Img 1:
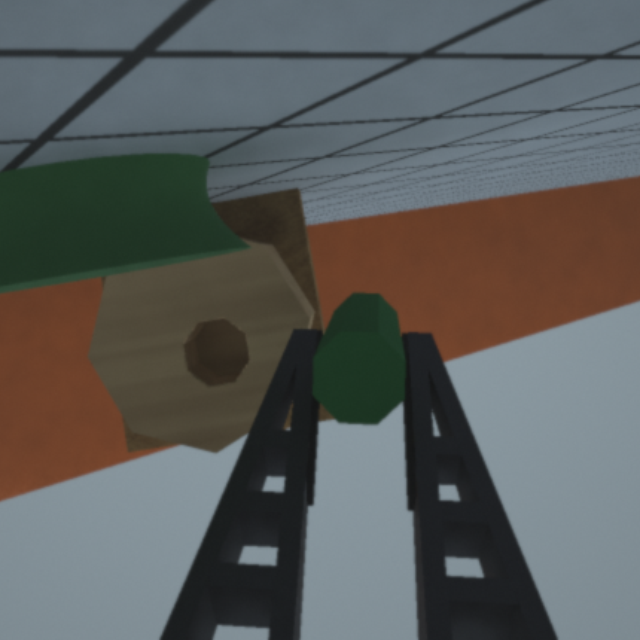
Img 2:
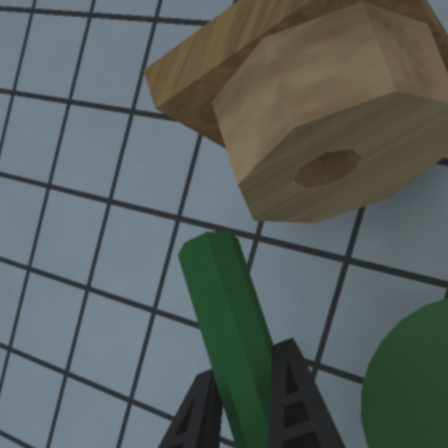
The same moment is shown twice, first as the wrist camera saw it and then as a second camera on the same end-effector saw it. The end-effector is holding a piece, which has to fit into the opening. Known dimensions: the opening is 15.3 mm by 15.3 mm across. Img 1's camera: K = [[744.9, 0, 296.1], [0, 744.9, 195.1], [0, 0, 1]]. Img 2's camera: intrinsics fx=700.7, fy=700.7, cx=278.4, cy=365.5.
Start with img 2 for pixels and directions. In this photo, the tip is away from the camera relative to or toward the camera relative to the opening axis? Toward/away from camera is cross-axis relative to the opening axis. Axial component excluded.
away
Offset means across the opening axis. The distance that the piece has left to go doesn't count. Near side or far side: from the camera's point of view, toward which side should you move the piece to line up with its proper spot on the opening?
Near side
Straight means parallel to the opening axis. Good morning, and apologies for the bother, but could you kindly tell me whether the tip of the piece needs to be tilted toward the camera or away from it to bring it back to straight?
Toward
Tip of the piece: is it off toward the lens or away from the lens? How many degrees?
Away from the lens, 3°
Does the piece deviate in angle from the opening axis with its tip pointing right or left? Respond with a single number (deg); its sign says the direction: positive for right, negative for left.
-1
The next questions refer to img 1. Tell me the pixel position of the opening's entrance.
(216, 352)
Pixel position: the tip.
(365, 324)
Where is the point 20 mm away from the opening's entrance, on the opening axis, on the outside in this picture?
(198, 365)
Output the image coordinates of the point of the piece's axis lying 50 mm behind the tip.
(359, 370)
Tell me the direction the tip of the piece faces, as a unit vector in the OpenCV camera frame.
[0.11, 0.02, 0.99]
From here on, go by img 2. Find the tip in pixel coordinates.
(208, 246)
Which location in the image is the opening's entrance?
(327, 170)
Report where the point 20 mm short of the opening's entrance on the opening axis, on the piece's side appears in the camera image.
(355, 248)
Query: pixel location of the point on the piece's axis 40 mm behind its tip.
(254, 392)
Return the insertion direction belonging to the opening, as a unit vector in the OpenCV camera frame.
[-0.29, -0.93, 0.21]
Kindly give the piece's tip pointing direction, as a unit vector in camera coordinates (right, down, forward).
[-0.30, -0.92, 0.26]
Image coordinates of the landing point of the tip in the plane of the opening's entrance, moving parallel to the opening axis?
(206, 240)
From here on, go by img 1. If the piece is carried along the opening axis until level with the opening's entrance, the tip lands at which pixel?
(365, 323)
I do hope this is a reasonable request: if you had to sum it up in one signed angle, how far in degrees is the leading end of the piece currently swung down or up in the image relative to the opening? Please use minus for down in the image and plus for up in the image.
+3°
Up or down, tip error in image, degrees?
Up 3°
